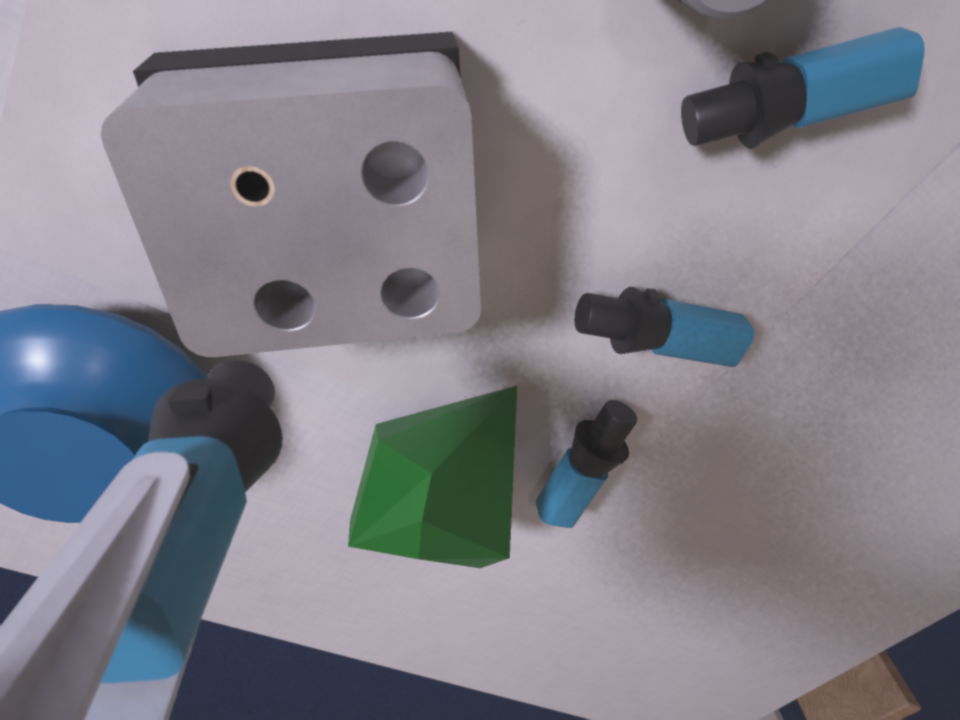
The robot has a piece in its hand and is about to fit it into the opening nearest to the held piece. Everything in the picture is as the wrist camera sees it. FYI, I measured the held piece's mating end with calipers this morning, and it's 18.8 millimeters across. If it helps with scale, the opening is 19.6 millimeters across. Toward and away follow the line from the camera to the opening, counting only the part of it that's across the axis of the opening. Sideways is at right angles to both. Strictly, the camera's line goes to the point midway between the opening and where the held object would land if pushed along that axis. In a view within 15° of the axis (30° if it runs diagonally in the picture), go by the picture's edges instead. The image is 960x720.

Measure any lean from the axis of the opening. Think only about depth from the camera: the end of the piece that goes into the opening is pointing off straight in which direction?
Away from the camera
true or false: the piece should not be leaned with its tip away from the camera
true
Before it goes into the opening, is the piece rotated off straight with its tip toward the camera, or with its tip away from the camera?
It's rotated with its tip away from the camera.
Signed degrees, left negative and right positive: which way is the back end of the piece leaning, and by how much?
-7°
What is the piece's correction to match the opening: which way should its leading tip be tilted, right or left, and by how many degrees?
Left, 7 degrees
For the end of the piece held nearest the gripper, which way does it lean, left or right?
left
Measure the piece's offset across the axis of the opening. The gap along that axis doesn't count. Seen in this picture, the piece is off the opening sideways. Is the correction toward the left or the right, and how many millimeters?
Toward the right, 6 mm
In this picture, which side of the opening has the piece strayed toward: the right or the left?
It has strayed toward the left.
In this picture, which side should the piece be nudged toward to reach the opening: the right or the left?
It should be nudged toward the right.
